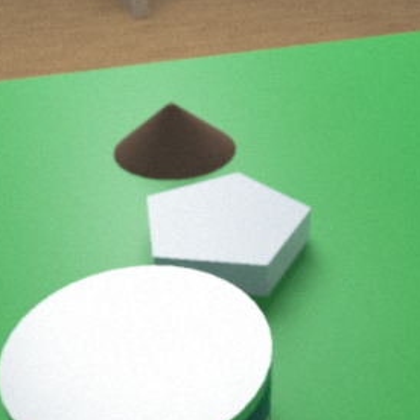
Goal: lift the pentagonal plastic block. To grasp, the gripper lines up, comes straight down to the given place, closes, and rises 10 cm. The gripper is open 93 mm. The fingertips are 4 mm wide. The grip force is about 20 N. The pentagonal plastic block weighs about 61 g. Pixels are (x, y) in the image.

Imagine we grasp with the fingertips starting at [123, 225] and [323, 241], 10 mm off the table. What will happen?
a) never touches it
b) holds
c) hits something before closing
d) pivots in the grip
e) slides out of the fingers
b
